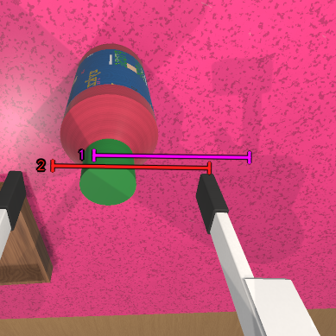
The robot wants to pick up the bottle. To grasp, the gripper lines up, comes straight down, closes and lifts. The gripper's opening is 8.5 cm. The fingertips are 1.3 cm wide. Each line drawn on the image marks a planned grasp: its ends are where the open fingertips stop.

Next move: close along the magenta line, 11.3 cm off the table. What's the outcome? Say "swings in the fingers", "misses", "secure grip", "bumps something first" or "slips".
bumps something first
